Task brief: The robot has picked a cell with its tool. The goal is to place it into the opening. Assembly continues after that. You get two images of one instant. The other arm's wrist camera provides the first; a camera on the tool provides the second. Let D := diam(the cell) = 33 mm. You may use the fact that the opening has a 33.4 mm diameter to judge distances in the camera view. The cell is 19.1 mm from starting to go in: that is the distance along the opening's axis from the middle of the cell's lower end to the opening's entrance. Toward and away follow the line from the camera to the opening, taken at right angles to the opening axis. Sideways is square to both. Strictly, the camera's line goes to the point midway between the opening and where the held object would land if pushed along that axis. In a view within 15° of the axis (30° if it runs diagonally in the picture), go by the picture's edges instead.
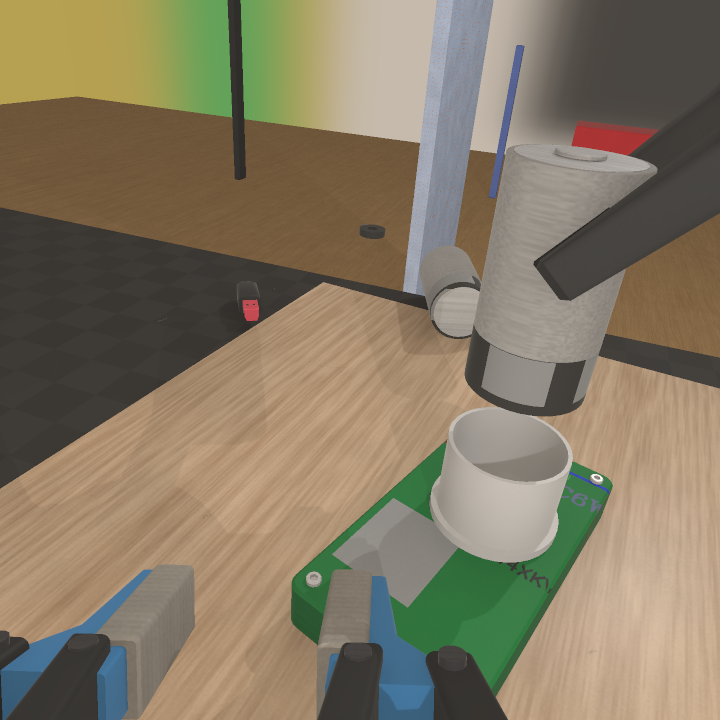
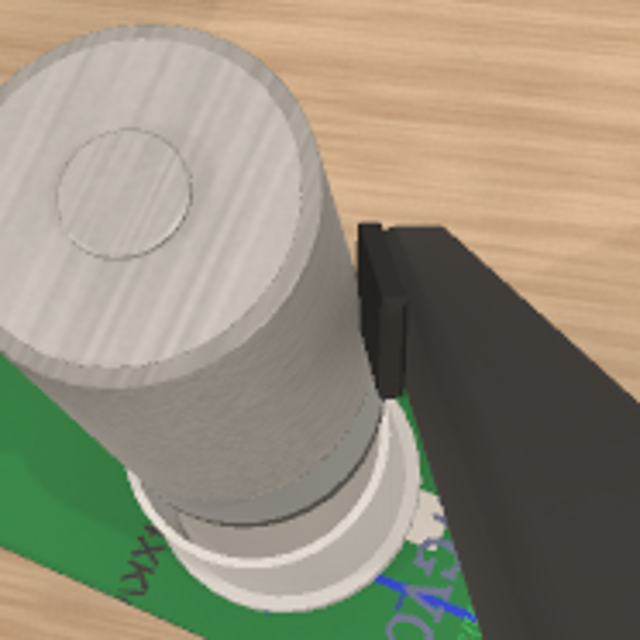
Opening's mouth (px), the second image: (254, 432)
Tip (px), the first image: (523, 383)
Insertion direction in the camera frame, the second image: [0.21, 0.33, 0.92]
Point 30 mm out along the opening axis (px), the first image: (532, 353)
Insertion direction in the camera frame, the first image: [-0.07, 0.86, 0.51]
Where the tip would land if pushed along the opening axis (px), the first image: (509, 437)
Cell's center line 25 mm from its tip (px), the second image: (208, 328)
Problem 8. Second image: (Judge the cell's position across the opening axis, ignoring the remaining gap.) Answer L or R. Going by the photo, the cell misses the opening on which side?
R
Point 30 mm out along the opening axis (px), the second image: (208, 369)
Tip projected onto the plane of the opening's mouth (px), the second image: (273, 430)
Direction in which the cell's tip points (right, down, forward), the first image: [-0.07, 0.86, 0.50]
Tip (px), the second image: (248, 392)
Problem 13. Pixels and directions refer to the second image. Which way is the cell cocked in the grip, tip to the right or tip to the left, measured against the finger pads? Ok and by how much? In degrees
12° right
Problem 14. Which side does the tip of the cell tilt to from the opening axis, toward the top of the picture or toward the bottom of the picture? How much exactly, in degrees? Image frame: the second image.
0°
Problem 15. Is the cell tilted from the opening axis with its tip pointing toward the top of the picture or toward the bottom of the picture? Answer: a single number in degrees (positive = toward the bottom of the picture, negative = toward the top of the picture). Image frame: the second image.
0
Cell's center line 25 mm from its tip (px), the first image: (543, 301)
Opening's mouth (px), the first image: (509, 442)
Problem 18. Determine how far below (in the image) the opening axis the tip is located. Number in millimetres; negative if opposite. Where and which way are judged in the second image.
-0.1
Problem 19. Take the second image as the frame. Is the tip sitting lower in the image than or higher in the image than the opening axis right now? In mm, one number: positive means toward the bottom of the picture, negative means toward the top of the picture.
-0.1
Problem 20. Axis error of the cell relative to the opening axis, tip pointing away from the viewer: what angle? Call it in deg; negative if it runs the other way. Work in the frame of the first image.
0
